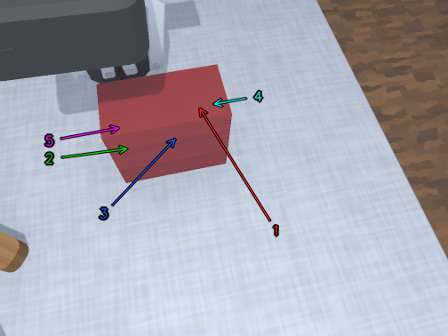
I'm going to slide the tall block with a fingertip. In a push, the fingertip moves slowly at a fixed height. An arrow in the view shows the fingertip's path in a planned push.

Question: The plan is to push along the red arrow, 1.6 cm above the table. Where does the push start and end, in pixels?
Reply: From (269, 220) to (199, 108)

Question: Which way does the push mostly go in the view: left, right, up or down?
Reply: up

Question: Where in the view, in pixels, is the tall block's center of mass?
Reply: (168, 128)

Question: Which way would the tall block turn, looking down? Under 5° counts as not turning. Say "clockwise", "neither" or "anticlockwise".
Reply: anticlockwise
